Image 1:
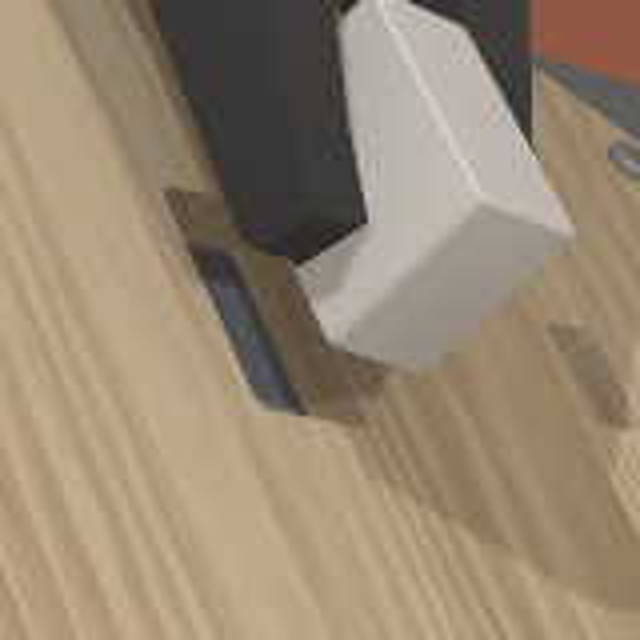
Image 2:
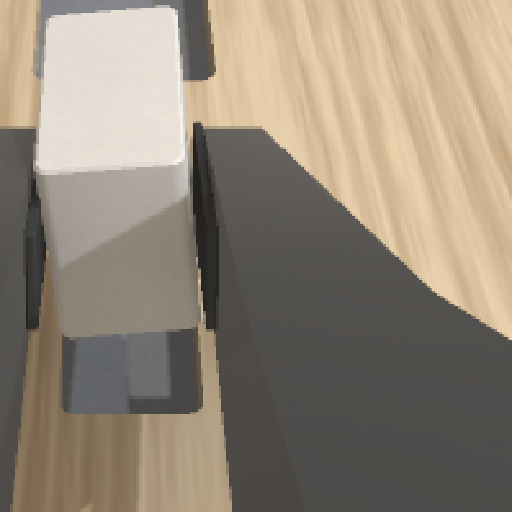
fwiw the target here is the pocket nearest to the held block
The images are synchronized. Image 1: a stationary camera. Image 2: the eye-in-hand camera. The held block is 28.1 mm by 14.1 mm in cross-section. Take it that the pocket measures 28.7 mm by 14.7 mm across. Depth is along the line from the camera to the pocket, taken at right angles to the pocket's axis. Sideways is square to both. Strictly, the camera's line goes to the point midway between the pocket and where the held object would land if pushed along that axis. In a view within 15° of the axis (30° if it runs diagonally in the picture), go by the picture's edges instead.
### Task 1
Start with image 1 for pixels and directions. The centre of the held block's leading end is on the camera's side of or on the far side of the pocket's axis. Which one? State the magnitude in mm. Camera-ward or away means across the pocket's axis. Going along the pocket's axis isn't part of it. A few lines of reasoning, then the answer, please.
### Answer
Image 1: leading end at (325, 253), pocket at (264, 305)
Image 2: leading end at (130, 244), pocket at (130, 317)
Let g be the gap along the axis, d the offset away from image 1's camera, and s the offset to the right in image 1
s ≈ 1.0 mm
In image 1 it looks 7.5 mm out along the axis: 0.87 g + 0.5 d = 7.5
In image 2 it looks 7.7 mm out along the axis: 0.74 g - 0.45 d + 0.5 s = 7.7
Solving: g = 9.2 mm, d = -0.9 mm
Final answer: 0.9 mm to the camera's side
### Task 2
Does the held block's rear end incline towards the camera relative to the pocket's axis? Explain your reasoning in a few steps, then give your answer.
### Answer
Leading end at (325, 253)
20 mm back along its center line: (467, 115)
If it were straight, that would be at (452, 111)
The difference has a component of 7.1 px away from the camera
At about 4.57 px/mm, that's 7.1 / 4.57 = 1.6 mm
Its rear end leans asin(1.6 / 20) = 5° that way, so its leading end points towards the camera
Final answer: no
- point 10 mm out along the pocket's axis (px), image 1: (325, 237)
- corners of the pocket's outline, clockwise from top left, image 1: (158, 183), (269, 210), (373, 429), (259, 408)
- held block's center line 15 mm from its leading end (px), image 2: (115, 131)
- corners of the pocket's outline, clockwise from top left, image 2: (65, 234), (190, 233), (204, 413), (59, 414)
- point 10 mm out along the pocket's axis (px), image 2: (130, 247)
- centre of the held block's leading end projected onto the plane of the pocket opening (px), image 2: (129, 309)
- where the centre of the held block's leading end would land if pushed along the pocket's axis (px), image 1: (269, 315)
